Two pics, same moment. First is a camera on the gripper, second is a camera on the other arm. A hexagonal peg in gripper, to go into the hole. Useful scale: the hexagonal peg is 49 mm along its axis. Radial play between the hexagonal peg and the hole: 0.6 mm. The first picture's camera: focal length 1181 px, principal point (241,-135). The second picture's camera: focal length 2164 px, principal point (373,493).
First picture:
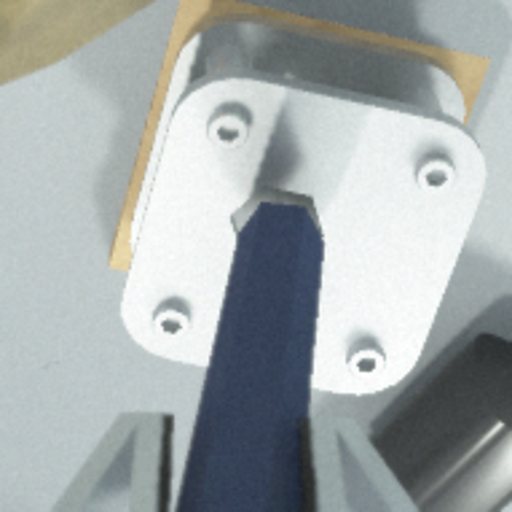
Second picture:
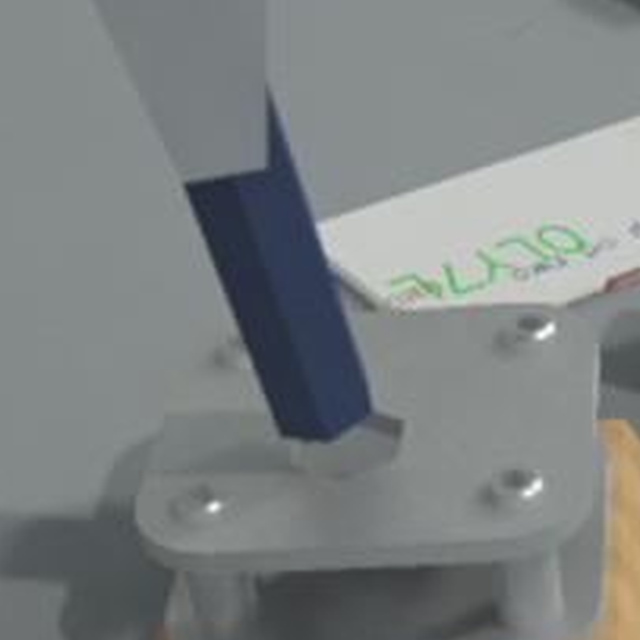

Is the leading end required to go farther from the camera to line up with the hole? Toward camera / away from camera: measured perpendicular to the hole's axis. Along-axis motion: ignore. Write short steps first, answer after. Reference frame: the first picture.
The first picture: leading end at (281,238), hole at (276,226)
The second picture: leading end at (323,406), hole at (346,442)
Let g be the gap along the axis, d the offset away from the first picture's camera, and s the offset to the right in the first picture
s ≈ 0.4 mm
In the first picture it looks 1.2 mm out along the axis: 0.61 g + 0.79 d = 1.2
In the second picture it looks 3.0 mm out along the axis: 0.82 g + 0.05 d + 0.57 s = 3.0
Solving: g = 3.5 mm, d = -1.1 mm
So: yes

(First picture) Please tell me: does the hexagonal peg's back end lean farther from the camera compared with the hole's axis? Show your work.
Leading end at (281,238)
30 mm back along its center line: (245,458)
If it were straight, that would be at (297,500)
The difference has a component of 39.2 px closer to the camera
At about 10.22 px/mm, that's 39.2 / 10.22 = 3.8 mm
Its back end leans asin(3.8 / 30) = 7° that way, so its leading end points farther from the camera
So: no

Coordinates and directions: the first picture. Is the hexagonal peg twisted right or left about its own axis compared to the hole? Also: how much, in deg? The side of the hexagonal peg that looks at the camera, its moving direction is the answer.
left, 12°

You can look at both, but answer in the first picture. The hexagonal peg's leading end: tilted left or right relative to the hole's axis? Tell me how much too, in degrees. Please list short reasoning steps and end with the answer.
Leading end at (281,238)
30 mm back along its center line: (245,458)
If it were straight, that would be at (297,500)
The difference has a component of 48.7 px left
At about 13.5 px/mm, that's 48.7 / 13.5 = 3.6 mm
Its back end leans asin(3.6 / 30) = 7° that way, so its leading end points right
So: right, 7°
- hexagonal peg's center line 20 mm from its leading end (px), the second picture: (251,205)
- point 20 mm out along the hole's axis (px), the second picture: (305,220)
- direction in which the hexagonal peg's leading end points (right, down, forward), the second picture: [0.24, 0.68, 0.69]
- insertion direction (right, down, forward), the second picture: [0.14, 0.79, 0.59]
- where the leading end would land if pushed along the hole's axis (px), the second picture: (330,442)
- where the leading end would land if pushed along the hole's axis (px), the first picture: (280,215)
